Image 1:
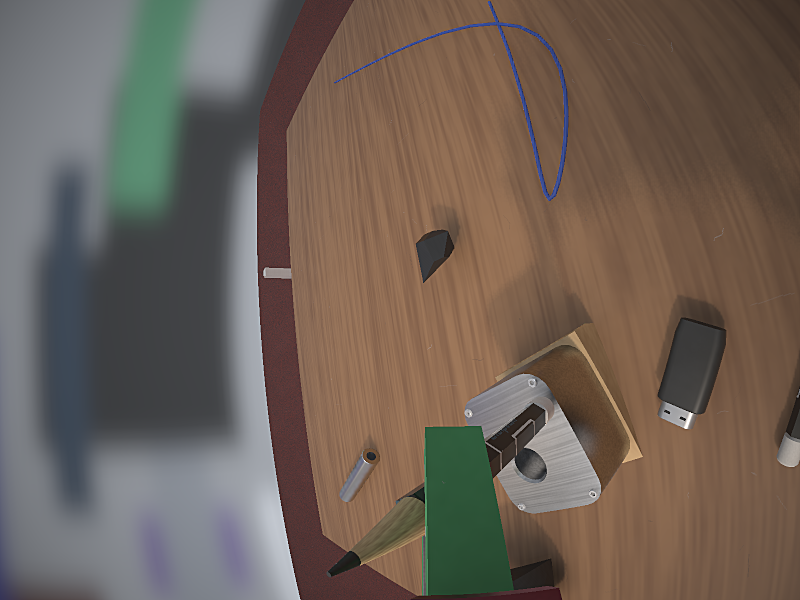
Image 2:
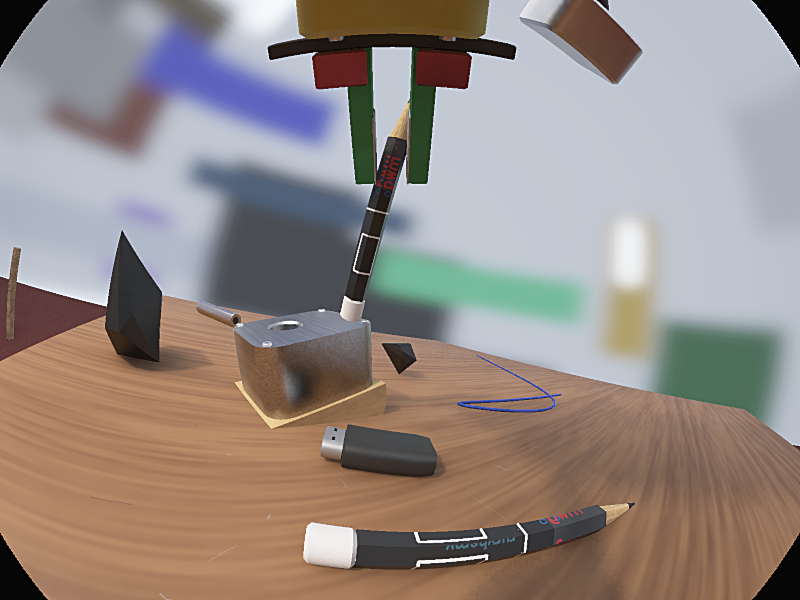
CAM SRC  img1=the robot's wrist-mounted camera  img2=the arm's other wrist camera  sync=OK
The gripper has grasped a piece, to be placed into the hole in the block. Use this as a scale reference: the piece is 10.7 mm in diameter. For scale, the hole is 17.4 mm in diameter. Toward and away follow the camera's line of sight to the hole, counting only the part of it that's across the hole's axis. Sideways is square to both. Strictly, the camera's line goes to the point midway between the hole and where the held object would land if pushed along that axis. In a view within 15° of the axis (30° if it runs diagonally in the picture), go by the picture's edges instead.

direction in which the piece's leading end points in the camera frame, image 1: [0.60, -0.01, 0.80]

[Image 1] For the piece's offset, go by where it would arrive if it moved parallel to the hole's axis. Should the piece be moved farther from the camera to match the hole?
Yes

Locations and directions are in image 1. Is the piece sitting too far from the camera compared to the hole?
No
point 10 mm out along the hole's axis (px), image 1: x=516, y=477
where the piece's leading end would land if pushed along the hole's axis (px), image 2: x=350, y=327

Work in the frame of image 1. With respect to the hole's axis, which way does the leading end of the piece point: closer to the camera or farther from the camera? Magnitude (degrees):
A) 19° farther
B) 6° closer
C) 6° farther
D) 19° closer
A

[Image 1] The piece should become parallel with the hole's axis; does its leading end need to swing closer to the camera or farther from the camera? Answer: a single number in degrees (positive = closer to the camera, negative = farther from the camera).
+19
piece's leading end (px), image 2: x=350, y=317
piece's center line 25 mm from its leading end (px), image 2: x=361, y=271

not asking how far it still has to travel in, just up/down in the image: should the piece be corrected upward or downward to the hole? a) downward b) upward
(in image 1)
a

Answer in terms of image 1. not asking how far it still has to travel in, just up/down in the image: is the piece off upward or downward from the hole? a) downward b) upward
b
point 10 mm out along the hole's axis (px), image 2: x=283, y=307
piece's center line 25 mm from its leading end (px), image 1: x=521, y=428
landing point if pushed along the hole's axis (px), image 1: x=548, y=403
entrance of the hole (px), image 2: x=285, y=325
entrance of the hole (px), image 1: x=528, y=465
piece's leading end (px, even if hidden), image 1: x=542, y=408

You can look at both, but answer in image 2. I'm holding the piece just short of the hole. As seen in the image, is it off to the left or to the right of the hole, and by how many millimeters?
To the right, 34.6 mm
